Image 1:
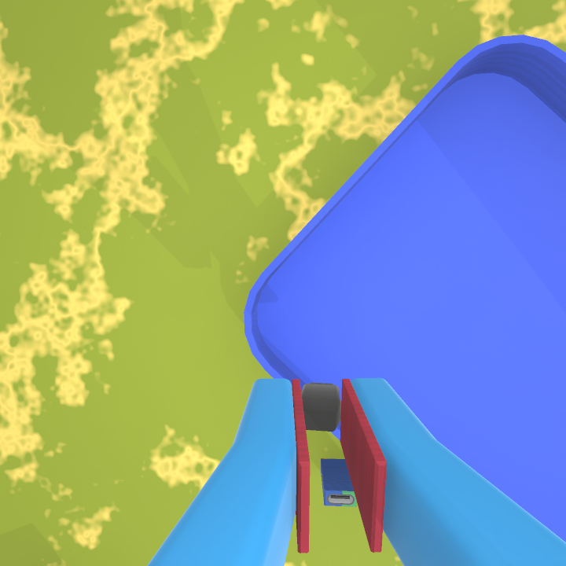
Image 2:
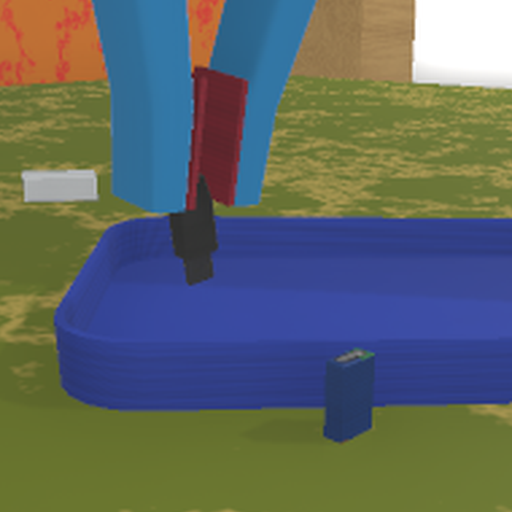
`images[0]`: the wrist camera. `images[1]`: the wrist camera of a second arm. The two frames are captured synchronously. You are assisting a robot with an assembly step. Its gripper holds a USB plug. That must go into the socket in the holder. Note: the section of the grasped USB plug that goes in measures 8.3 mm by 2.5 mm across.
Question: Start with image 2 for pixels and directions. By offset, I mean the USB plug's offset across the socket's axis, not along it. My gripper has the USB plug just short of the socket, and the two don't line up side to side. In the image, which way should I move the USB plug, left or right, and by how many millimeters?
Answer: Right, 36 mm

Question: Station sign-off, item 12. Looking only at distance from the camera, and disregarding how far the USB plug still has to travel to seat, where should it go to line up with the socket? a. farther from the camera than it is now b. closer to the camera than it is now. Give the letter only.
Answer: b

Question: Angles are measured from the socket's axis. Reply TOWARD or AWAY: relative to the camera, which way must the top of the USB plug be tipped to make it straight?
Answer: AWAY

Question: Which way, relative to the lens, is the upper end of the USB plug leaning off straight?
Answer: Toward the lens

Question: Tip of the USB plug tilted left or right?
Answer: Right

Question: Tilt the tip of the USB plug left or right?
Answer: Left

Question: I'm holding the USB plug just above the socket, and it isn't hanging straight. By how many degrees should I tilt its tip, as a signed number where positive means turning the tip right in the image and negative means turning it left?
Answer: -5°
